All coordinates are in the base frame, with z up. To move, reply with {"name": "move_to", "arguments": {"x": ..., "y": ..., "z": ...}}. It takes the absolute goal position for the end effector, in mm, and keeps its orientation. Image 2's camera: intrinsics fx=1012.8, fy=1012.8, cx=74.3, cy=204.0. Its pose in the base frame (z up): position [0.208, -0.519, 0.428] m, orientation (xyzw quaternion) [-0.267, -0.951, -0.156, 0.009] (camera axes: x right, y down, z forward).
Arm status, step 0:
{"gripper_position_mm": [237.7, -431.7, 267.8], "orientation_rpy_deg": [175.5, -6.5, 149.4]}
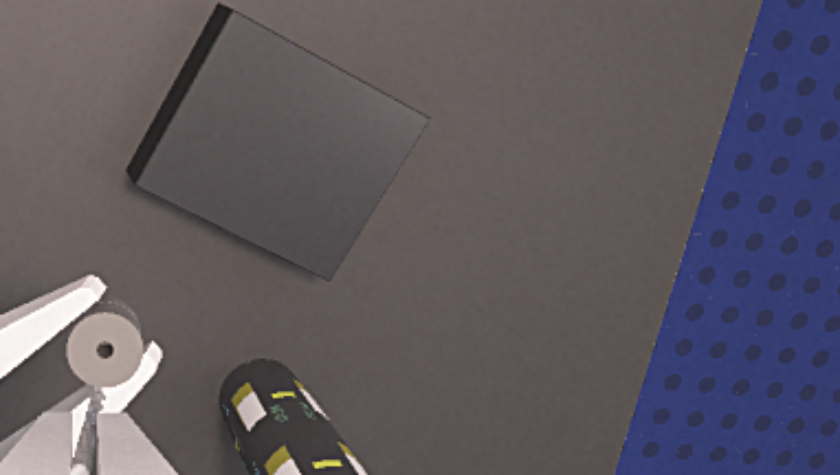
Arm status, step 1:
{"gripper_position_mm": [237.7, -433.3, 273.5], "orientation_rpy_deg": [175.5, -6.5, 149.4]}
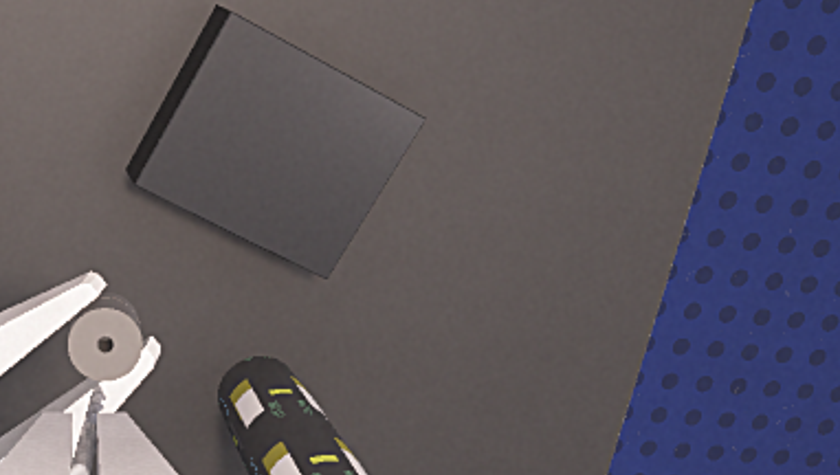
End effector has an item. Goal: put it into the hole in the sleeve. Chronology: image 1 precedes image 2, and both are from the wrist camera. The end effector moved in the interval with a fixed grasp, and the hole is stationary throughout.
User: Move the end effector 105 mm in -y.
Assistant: {"name": "move_to", "arguments": {"x": 237.7, "y": -538.3, "z": 273.5}}

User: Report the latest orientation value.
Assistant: [175.5, -6.5, 149.4]

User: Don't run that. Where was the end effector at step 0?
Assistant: [237.7, -431.7, 267.8]
